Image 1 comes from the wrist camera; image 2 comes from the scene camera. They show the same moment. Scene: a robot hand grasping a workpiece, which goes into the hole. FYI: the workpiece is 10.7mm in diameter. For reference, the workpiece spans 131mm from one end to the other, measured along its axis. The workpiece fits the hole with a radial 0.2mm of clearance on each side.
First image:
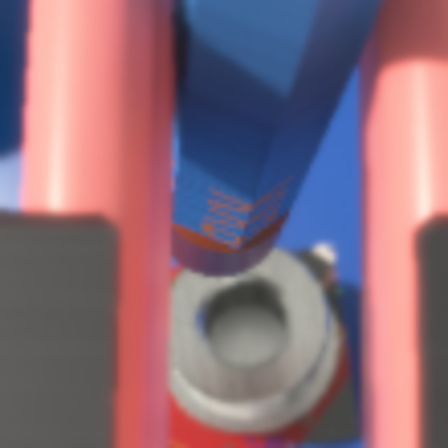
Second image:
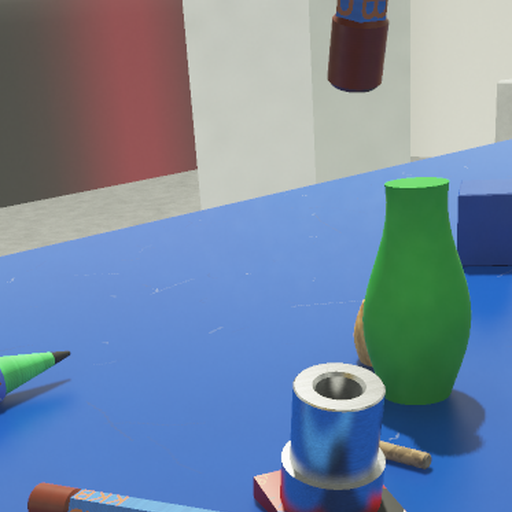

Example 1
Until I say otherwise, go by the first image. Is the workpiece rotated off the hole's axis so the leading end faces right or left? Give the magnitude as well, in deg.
left, 5°
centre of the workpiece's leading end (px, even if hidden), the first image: (218, 218)
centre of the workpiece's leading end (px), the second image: (353, 84)
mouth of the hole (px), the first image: (245, 321)
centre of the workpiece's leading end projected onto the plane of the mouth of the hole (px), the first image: (234, 332)
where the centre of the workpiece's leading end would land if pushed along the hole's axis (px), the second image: (331, 383)

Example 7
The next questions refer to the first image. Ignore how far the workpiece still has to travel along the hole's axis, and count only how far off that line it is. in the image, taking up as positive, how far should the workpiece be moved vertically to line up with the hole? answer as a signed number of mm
+1.4 mm

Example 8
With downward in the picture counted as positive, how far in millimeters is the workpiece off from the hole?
+1.4 mm
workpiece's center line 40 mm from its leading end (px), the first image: (255, 67)
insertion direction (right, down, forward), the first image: [0.02, 0.34, 0.94]
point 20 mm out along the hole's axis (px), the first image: (242, 296)
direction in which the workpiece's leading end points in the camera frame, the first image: [-0.07, 0.34, 0.94]
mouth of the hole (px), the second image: (339, 385)
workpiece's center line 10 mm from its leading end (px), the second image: (359, 31)
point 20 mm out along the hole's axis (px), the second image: (345, 309)
